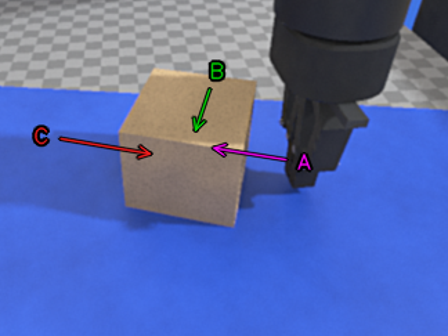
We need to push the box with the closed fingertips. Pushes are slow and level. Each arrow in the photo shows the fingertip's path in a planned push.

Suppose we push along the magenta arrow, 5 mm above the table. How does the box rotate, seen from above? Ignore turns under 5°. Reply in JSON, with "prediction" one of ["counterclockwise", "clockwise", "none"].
{"prediction": "counterclockwise"}
